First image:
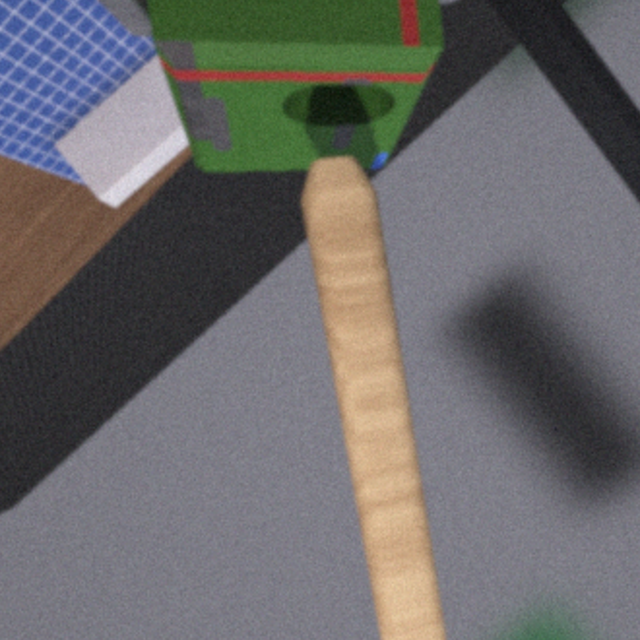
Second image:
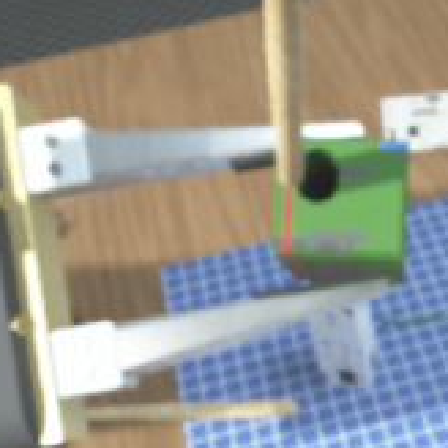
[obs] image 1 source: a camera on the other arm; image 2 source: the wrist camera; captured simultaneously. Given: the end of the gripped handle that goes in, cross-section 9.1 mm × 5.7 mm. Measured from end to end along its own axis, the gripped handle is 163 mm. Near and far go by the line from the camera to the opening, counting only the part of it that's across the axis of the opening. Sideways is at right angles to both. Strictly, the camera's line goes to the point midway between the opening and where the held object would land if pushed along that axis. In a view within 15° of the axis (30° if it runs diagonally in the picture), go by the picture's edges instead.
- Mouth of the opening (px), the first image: (339, 106)
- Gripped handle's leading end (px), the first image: (333, 161)
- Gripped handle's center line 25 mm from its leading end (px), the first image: (368, 371)
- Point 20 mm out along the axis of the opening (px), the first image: (355, 267)
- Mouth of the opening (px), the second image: (317, 175)
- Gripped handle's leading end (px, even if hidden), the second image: (292, 174)
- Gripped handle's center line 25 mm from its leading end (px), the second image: (290, 132)
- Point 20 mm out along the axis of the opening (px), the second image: (308, 152)
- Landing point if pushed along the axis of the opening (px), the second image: (296, 183)
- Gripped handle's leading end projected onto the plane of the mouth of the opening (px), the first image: (325, 85)
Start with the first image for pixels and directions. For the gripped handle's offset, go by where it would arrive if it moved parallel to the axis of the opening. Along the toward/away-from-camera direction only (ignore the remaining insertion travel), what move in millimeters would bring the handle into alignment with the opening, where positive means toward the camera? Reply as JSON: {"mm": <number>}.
{"mm": -5.4}
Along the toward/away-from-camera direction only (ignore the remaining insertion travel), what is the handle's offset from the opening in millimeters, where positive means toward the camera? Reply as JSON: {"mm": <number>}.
{"mm": 5.4}
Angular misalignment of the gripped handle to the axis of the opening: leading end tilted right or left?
Left
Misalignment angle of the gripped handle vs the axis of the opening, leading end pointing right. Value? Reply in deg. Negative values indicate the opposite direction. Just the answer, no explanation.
-4
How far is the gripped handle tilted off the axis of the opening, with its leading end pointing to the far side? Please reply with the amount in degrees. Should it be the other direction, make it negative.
-7
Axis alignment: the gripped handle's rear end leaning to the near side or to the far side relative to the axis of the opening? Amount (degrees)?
7 degrees to the far side
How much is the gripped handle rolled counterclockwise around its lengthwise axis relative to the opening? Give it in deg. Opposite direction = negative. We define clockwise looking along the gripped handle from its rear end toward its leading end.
-4
